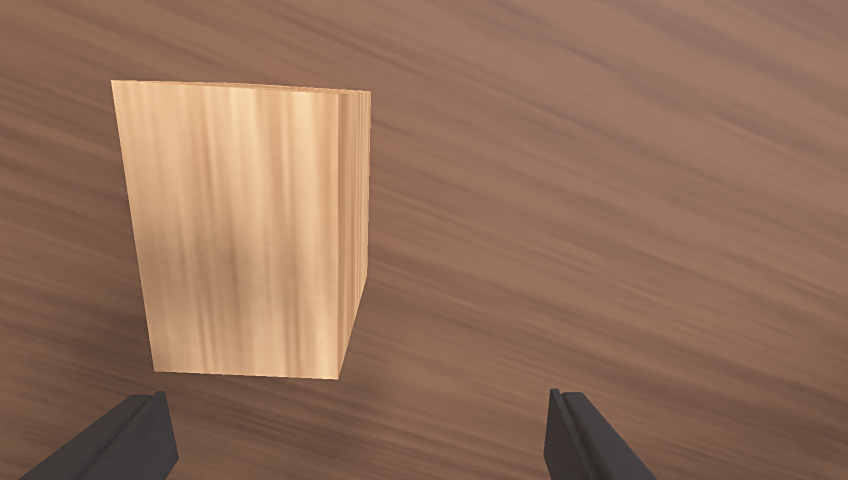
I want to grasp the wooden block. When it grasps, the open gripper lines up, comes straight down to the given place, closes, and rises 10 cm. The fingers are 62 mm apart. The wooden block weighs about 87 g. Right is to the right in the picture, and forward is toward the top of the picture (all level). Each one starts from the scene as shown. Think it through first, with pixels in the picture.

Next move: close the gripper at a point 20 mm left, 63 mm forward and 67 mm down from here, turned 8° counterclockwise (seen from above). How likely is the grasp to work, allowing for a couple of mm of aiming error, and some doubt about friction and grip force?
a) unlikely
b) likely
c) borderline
Open fingertips: [189, 64] and [423, 26]
Their height above the table: 17 mm
Way in: clear.
The fingers overlap it by 42 mm from their tips.
They meet a corner or a slope.
That's too steep for friction to hold.
Answer: a

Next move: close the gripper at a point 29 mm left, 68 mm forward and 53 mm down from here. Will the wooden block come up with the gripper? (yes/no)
Open fingertips: [110, 17] and [382, 17]
Their height above the table: 30 mm
Way in: clear.
Between the pads: nothing. They close 7 mm to the side of it.
Answer: no

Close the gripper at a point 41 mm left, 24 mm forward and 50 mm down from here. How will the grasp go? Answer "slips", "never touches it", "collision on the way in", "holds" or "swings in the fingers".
Open fingertips: [96, 208] and [342, 208]
Their height above the table: 33 mm
Way in: a finger hits the wooden block at [325, 270].
Answer: collision on the way in

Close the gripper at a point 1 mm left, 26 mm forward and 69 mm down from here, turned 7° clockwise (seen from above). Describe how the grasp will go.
Open fingertips: [275, 174] and [487, 198]
Their height above the table: 14 mm
Way in: a finger hits the wooden block at [204, 182].
Answer: A finger hits the wooden block on the way in.

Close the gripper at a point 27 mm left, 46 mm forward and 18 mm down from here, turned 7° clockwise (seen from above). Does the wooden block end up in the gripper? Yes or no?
Open fingertips: [13, 107] and [382, 151]
Their height above the table: 65 mm
Way in: clear.
Between the pads: nothing. They close 6 mm short of it.
Answer: No
